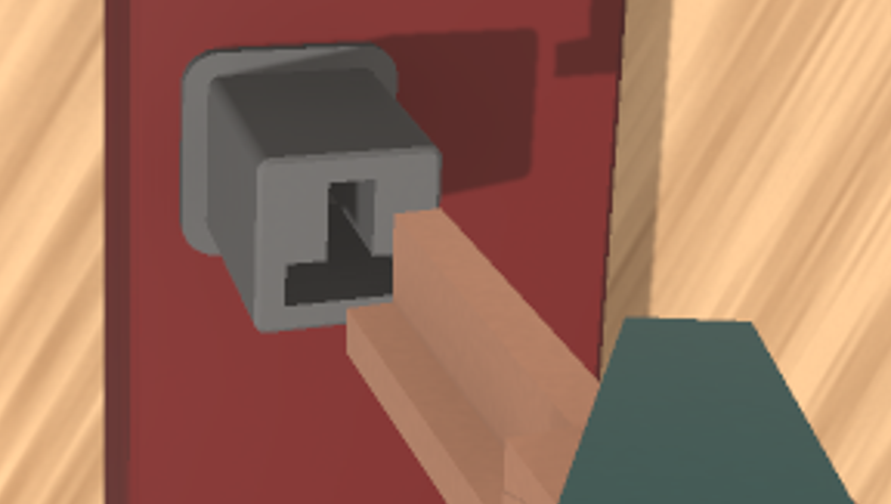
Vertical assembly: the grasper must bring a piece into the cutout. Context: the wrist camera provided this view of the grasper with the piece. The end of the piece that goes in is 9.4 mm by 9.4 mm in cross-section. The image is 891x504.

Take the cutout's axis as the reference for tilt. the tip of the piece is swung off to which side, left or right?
left
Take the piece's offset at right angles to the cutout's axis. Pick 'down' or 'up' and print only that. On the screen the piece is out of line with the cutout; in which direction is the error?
up
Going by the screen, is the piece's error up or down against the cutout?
The error is up on the screen.
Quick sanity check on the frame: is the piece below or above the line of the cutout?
Above
